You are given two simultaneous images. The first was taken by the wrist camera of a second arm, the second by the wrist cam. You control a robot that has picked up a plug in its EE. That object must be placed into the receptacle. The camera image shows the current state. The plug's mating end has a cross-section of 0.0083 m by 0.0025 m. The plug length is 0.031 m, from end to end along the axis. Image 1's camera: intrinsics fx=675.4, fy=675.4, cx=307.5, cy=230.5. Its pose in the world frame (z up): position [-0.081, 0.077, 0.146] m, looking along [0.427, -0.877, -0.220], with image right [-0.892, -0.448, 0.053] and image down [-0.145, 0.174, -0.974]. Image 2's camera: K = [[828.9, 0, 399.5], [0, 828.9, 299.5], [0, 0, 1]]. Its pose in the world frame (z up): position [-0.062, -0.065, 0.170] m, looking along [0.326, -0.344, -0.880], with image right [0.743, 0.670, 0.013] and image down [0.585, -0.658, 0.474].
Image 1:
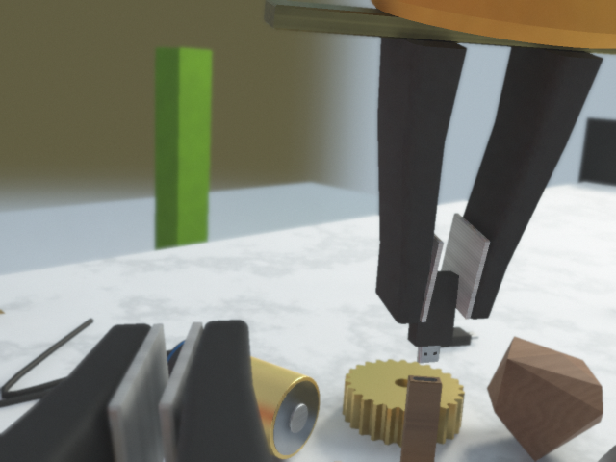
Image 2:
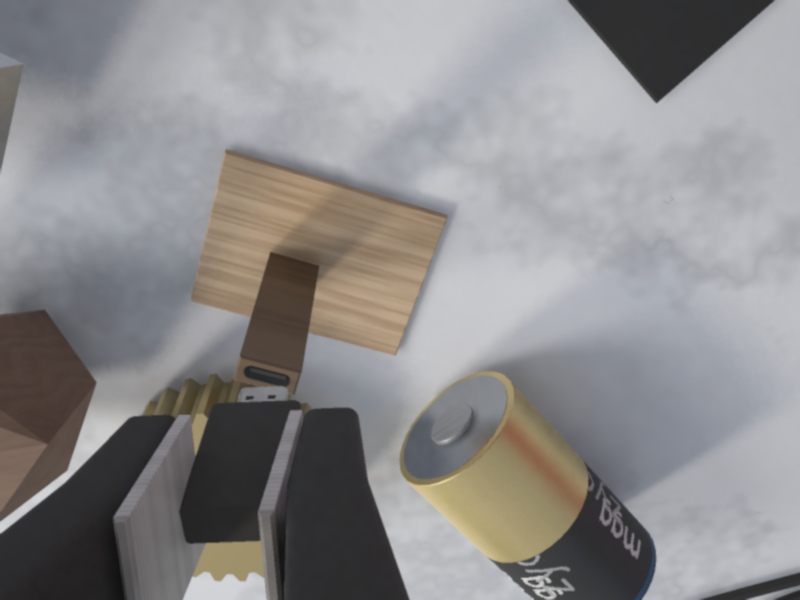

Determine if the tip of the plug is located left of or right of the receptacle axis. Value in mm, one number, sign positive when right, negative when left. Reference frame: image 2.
+0.1

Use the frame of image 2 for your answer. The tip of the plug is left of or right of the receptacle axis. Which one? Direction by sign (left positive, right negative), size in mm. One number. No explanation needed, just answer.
-0.1

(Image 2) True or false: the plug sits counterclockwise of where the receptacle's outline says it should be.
True.

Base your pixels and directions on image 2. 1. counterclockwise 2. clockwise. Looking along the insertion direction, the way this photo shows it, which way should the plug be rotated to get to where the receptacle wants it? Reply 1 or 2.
2

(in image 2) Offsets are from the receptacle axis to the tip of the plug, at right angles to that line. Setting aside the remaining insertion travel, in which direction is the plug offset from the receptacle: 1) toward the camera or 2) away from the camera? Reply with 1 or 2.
1
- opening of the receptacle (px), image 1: [425, 379]
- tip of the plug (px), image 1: [427, 361]
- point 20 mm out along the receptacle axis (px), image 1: [430, 325]
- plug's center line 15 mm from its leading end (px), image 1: [431, 320]
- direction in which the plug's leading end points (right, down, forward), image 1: [-0.05, 0.97, 0.22]
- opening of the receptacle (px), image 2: [267, 376]
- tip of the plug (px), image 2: [264, 392]
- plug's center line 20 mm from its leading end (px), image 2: [246, 469]
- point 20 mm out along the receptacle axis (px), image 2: [250, 447]
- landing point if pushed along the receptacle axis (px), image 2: [269, 367]
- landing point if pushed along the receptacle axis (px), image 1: [425, 381]
